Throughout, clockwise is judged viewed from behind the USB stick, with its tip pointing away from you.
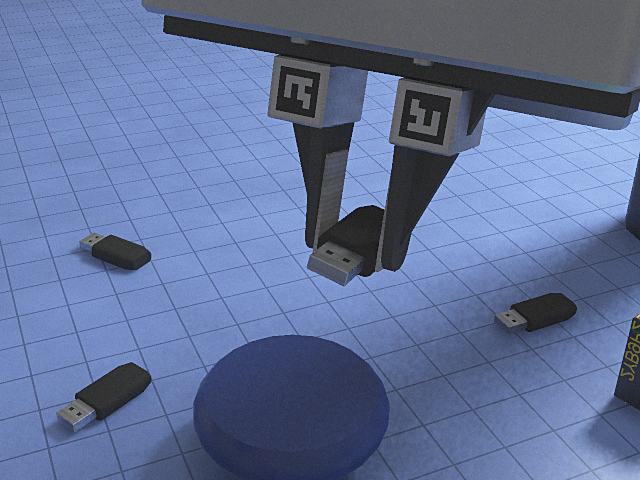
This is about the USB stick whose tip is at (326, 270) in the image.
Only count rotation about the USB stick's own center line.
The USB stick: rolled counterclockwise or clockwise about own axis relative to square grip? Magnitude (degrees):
counterclockwise, 11.0°
